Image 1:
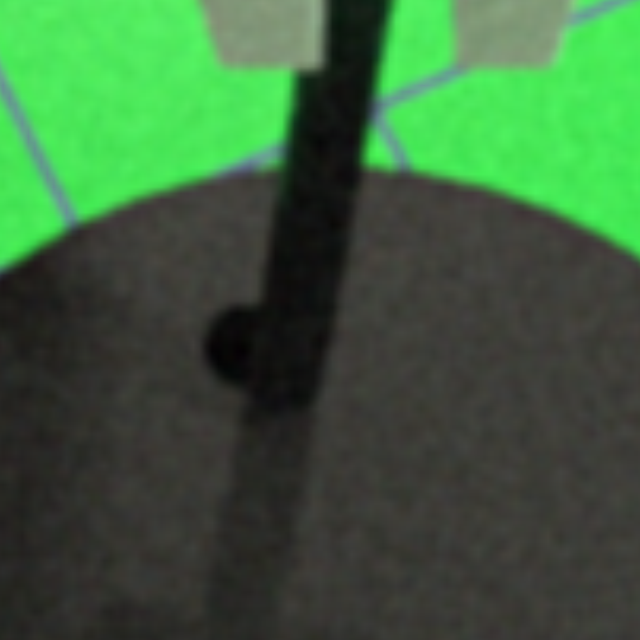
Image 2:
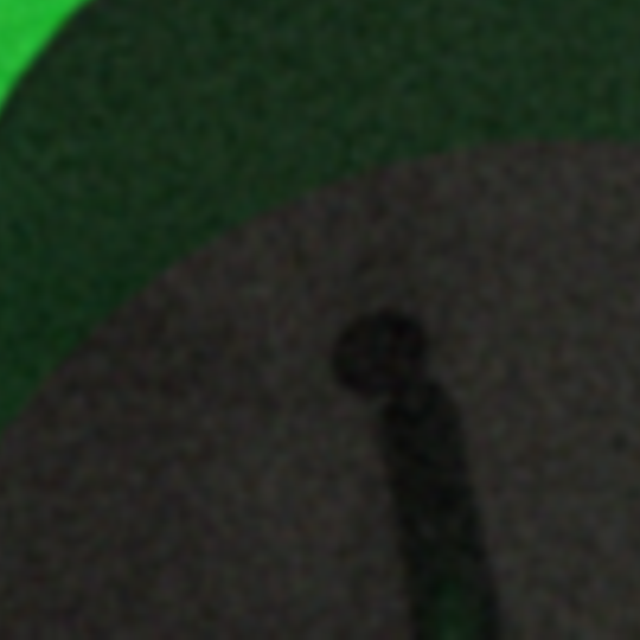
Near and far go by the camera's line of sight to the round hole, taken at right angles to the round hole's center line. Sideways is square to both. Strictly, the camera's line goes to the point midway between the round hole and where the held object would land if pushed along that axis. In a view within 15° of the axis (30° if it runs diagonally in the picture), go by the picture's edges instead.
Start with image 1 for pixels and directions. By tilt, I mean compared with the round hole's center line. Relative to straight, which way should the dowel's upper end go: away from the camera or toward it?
Its upper end should go toward the camera.

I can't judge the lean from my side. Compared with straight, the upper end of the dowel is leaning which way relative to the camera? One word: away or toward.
away

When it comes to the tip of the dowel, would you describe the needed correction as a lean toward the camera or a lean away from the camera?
Away

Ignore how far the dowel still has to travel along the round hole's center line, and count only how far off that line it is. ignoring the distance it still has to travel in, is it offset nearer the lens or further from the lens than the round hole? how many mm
nearer the lens, 2.2 mm

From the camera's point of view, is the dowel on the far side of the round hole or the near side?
The near side

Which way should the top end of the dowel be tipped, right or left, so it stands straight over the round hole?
It should be tipped right.

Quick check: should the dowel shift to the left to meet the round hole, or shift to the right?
It should shift to the left.
